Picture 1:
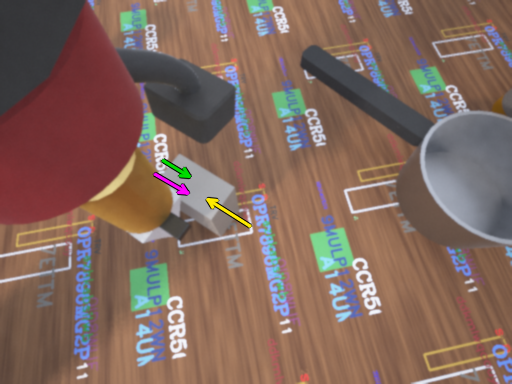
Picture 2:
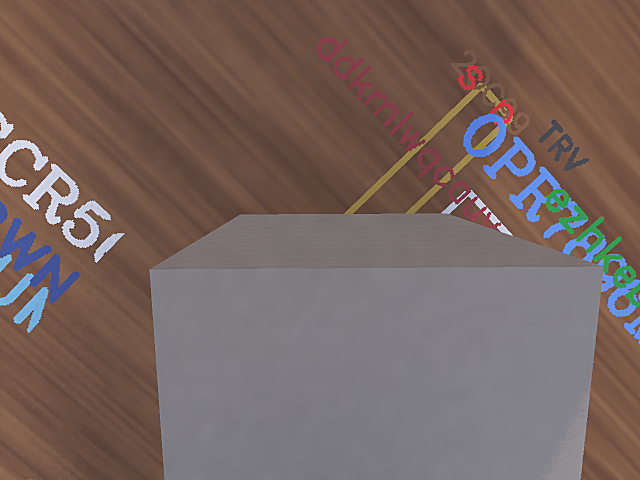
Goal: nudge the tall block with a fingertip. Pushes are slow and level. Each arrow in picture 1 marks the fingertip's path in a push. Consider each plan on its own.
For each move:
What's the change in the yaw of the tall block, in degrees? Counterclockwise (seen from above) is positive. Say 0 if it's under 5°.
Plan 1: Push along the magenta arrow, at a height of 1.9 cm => 0
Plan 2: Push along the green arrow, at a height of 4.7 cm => -9
